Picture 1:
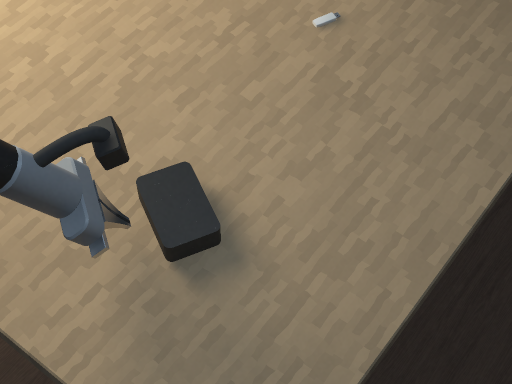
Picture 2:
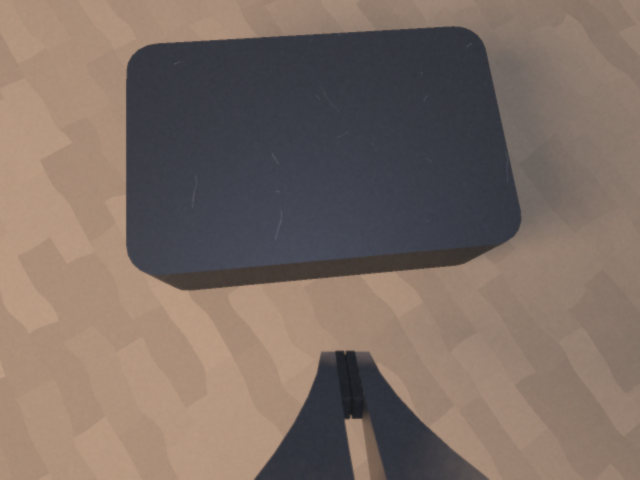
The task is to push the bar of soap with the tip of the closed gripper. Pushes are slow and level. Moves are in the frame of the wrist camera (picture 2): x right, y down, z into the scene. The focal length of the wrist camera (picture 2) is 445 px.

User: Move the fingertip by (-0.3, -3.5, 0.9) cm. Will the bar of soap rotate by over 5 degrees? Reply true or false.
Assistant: false
